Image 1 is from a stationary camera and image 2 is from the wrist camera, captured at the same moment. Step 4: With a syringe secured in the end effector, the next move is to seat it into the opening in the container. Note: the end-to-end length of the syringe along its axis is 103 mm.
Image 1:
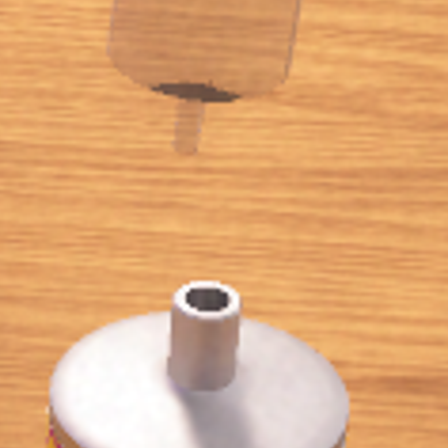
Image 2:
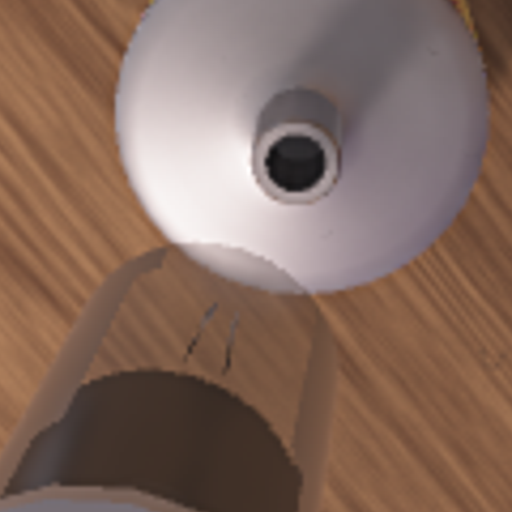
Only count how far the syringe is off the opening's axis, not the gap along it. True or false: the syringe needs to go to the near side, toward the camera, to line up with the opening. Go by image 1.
True

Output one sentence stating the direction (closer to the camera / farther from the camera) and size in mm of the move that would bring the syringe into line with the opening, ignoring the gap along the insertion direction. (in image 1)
Move it 11.5 mm closer to the camera.
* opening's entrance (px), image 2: (295, 163)
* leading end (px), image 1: (184, 148)
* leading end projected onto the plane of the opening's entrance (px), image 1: (176, 249)
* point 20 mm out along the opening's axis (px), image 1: (219, 169)
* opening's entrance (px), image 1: (207, 299)
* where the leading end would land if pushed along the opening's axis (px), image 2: (232, 261)

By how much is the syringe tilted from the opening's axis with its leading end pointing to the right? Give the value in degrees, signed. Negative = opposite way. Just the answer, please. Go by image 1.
-4

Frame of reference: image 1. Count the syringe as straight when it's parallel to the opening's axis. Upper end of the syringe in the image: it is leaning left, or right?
right

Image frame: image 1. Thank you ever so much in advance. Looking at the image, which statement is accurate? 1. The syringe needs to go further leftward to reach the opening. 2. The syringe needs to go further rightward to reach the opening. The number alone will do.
2

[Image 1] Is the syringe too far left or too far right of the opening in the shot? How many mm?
Left, 4.6 mm
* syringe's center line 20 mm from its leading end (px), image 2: (194, 398)
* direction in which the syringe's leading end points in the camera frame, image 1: [-0.07, 0.79, 0.61]
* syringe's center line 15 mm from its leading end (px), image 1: (200, 47)
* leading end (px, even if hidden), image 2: (221, 319)
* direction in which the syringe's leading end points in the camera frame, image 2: [0.14, -0.30, 0.94]

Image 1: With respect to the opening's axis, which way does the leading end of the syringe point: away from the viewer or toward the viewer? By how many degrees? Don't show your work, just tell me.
1 degree toward
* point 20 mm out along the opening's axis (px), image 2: (288, 228)
